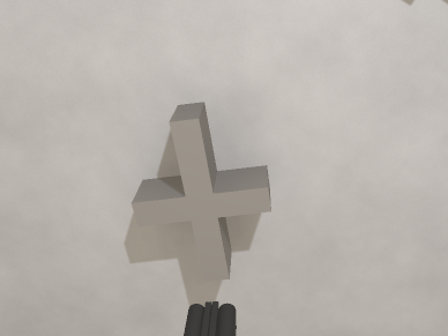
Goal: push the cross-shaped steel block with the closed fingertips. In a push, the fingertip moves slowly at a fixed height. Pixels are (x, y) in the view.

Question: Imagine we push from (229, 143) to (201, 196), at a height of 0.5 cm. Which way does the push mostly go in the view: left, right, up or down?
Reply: down

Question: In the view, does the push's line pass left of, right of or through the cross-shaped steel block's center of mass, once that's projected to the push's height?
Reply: Through it

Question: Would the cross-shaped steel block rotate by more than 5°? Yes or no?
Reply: No
